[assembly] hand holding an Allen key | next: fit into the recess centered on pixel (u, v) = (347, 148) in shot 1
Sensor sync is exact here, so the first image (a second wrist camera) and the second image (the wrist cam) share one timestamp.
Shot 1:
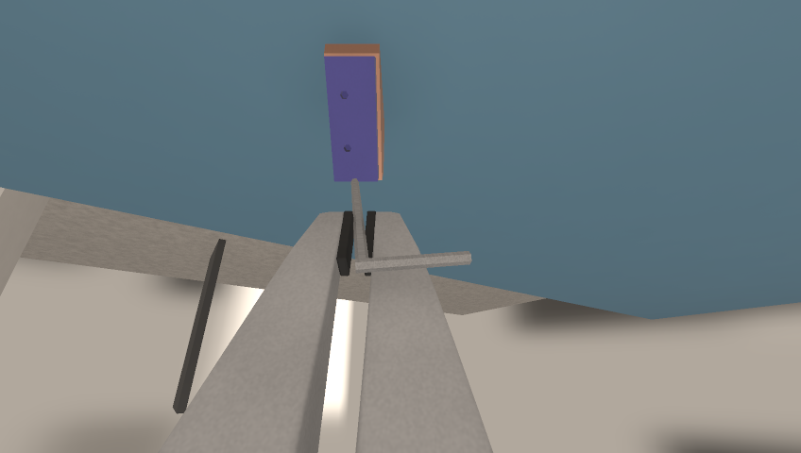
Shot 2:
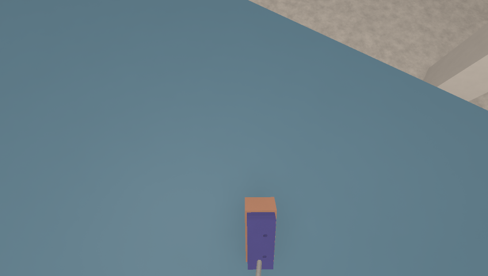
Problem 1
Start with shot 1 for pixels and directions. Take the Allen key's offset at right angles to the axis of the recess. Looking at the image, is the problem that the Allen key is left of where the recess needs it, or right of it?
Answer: It's right of it.
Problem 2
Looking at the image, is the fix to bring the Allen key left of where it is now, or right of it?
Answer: The fix is to bring it left.
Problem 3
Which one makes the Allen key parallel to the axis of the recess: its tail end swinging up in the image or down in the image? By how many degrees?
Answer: 0 degrees
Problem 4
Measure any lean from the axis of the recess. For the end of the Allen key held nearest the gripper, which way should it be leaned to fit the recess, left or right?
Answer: left
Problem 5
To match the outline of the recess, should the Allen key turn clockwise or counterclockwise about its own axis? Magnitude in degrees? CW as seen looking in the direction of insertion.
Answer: Can't tell exactly from this view: probably between 16 degrees clockwise and 20 degrees counterclockwise. I'd look again from closer, or from another side.
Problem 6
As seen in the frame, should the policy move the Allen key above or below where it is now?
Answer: Above
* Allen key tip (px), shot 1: (354, 181)
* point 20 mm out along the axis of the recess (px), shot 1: (340, 156)
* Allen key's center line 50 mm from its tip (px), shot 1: (359, 229)
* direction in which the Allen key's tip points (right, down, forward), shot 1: [-0.15, -0.39, 0.91]
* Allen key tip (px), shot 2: (259, 261)
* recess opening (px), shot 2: (265, 235)
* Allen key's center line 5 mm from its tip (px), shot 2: (258, 268)
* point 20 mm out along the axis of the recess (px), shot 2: (268, 260)
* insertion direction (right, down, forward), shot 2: [0.00, -0.39, 0.92]
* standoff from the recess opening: 26.7 mm
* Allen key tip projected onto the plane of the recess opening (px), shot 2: (257, 227)
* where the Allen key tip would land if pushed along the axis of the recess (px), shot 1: (361, 167)
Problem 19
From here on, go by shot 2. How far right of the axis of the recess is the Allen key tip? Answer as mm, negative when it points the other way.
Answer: -5.7
